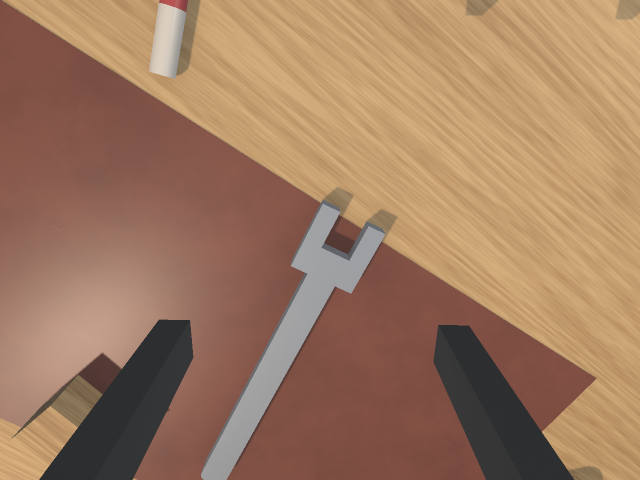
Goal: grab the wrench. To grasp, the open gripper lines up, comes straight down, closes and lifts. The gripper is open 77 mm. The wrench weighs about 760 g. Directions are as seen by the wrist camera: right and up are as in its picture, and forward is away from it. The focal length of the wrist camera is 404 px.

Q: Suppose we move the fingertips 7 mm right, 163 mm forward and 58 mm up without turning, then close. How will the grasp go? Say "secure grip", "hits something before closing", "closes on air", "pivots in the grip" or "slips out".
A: pivots in the grip
